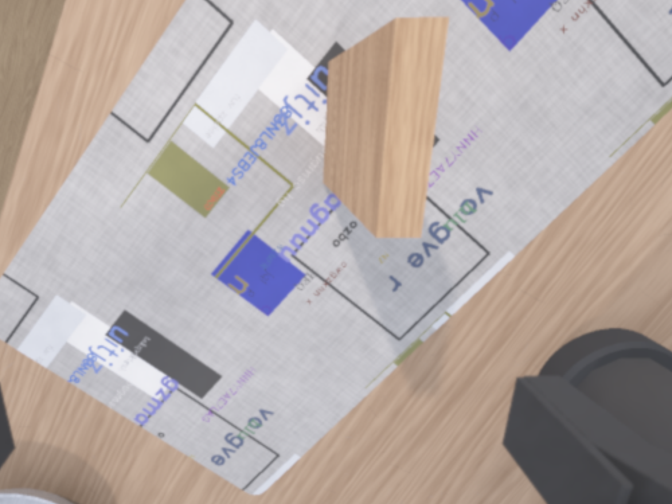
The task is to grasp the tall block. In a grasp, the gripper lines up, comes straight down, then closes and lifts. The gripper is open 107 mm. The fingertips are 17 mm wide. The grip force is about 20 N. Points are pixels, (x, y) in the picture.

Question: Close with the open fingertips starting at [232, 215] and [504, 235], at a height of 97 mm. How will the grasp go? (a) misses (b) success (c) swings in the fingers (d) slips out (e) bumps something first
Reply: b
